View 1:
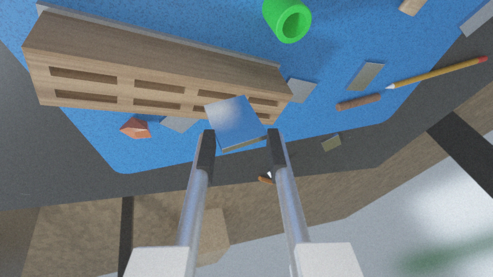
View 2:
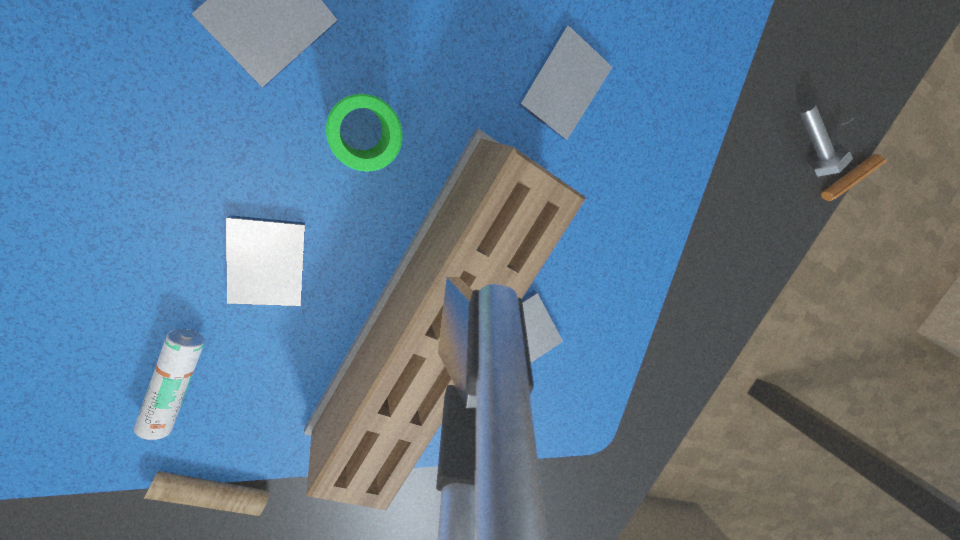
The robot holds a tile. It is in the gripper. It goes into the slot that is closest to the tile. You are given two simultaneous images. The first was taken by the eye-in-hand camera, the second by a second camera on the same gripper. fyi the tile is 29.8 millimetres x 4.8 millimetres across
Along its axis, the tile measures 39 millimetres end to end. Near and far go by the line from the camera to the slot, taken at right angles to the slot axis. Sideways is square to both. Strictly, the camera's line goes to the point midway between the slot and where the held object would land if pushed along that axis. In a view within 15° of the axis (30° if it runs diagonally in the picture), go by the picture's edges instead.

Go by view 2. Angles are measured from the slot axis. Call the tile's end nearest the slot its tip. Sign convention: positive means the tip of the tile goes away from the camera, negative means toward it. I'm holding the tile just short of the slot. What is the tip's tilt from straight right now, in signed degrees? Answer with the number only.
6

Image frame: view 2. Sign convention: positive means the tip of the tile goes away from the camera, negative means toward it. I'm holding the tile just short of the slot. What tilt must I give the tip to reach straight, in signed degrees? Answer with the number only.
-6

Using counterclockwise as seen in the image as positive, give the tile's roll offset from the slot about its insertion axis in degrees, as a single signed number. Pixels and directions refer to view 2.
23

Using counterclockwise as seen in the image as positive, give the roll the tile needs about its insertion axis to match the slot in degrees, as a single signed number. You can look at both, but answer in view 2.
-23

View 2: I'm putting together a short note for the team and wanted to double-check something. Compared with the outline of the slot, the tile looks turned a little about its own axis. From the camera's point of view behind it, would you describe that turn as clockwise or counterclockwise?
Counterclockwise

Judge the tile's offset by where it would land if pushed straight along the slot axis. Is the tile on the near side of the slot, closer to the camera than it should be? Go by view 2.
Yes

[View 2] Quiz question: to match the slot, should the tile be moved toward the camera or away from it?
Away from it

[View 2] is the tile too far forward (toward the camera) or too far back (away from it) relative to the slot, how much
too far forward, 4 mm

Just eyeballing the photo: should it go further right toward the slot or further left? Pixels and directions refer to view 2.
It should go further right.

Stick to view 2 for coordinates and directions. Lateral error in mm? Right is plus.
-2 mm

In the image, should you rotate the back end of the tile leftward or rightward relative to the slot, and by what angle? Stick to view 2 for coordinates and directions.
Leftward, 3°
